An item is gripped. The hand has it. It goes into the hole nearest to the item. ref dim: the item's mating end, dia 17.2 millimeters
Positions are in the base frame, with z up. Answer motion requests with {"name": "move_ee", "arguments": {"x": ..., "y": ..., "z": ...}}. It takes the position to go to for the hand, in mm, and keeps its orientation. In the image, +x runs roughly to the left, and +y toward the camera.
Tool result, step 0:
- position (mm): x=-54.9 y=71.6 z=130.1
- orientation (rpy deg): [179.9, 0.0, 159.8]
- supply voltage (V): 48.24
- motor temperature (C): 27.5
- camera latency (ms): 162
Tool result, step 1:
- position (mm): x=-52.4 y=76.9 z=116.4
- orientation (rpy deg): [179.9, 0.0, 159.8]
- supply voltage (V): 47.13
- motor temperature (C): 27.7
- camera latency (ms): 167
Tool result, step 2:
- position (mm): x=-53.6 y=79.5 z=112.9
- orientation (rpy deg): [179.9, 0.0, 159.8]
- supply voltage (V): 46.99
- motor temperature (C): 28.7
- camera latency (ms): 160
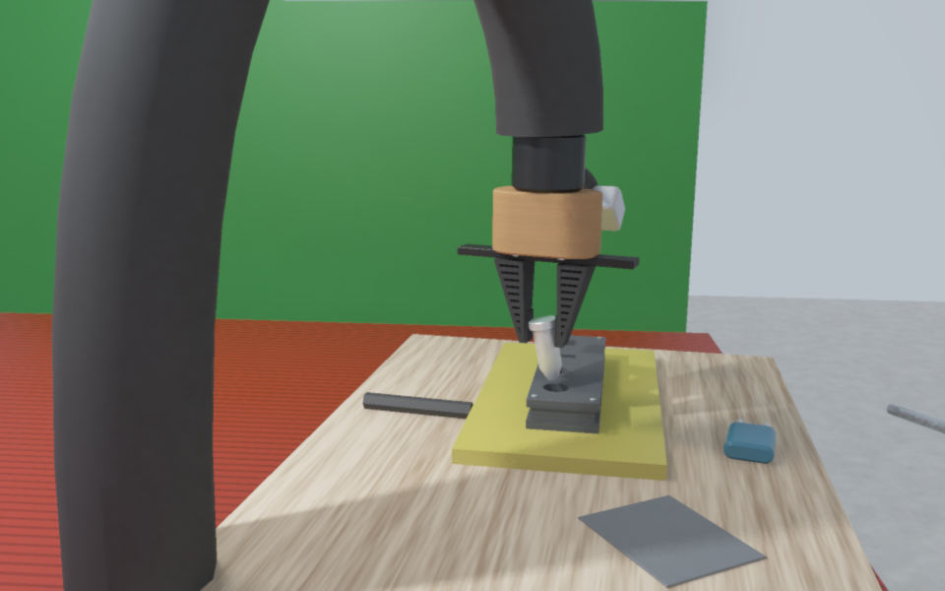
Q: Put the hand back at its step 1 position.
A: {"name": "move_ee", "arguments": {"x": -52.4, "y": 76.9, "z": 116.4}}
